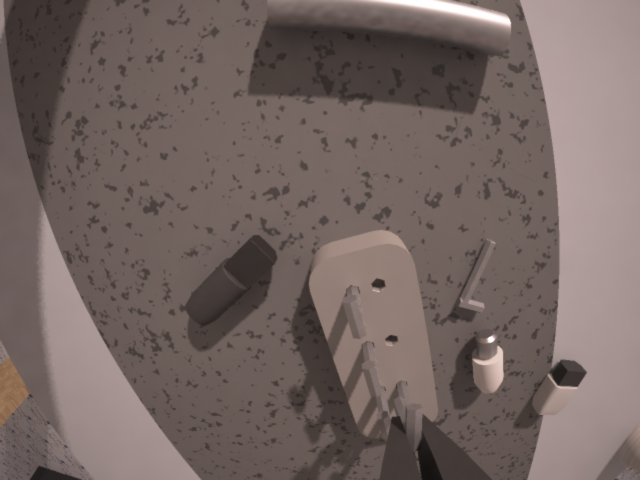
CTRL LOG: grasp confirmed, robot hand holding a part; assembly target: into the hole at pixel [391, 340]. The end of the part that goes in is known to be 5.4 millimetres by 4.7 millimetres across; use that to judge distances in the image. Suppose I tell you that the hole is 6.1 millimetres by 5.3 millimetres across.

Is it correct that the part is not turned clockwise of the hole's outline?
No
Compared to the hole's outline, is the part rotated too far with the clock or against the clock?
with
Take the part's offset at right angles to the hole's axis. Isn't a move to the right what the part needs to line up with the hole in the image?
Yes
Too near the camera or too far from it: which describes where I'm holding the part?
Too far from it.
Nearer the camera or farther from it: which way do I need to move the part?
Nearer the camera.
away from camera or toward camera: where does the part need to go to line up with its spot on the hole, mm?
toward camera, 11 mm
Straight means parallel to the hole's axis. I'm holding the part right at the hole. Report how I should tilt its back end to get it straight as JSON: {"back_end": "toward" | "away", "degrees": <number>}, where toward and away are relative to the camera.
{"back_end": "away", "degrees": 24}
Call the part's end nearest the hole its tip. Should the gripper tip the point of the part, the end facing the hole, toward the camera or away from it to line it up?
Toward the camera
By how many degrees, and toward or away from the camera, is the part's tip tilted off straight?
24 degrees, away from the camera.
